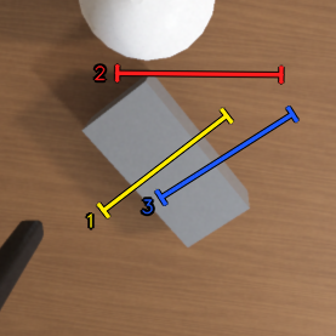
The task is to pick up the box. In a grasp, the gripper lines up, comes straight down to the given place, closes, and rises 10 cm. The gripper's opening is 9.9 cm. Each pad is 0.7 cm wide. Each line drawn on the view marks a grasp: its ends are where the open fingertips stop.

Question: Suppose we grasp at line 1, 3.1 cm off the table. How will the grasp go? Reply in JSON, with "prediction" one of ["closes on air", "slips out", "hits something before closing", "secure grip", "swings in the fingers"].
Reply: {"prediction": "closes on air"}
